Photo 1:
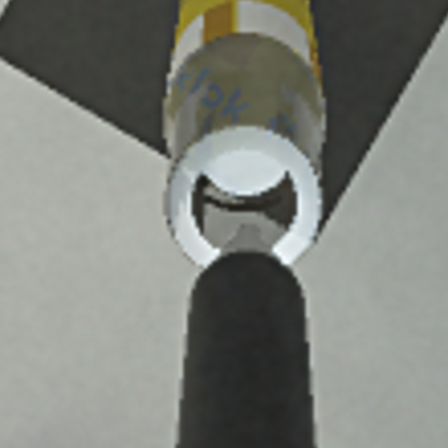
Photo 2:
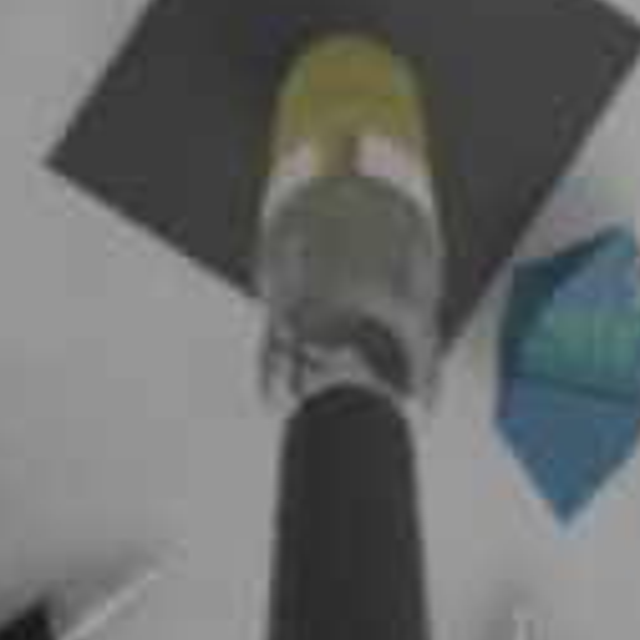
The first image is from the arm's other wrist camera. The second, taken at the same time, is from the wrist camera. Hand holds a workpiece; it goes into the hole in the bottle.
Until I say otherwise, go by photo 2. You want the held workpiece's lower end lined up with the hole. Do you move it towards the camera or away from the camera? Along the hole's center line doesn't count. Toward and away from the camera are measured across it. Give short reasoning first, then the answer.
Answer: Photo 2: leading end at (347, 357), hole at (349, 372)
Photo 1: leading end at (247, 233), hole at (244, 203)
Let g be the gap along the axis, d the offset away from photo 2's camera, and s the offset to the right in photo 2
s ≈ -0.3 mm
In photo 2 it looks -1.5 mm out along the axis: 0.41 g + 0.91 d = -1.5
In photo 1 it looks 3.4 mm out along the axis: 0.38 g - 0.92 d + 0.04 s = 3.4
Solving: g = 2.4 mm, d = -2.7 mm
=> away
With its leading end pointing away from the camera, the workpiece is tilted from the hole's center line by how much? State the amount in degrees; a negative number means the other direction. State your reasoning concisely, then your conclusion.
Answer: Leading end at (347, 357)
30 mm back along its center line: (347, 508)
If it were straight, that would be at (346, 503)
The difference has a component of 4.9 px away from the camera
At about 11.19 px/mm, that's 4.9 / 11.19 = 0.4 mm
Its back end leans asin(0.4 / 30) = 1° that way, so its leading end points towards the camera
=> -1
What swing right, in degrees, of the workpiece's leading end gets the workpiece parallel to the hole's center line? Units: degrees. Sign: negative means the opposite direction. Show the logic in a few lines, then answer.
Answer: Leading end at (347, 357)
30 mm back along its center line: (347, 508)
If it were straight, that would be at (346, 503)
The difference has a component of 1.0 px right
At about 11.32 px/mm, that's 1.0 / 11.32 = 0.1 mm
Its back end leans asin(0.1 / 30) = 0° that way
=> 0
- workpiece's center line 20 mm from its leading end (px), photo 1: (247, 311)
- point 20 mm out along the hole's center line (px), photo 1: (244, 278)
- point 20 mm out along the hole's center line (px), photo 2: (350, 464)
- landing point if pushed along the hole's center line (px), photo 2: (347, 347)
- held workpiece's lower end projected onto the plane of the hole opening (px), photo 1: (247, 224)
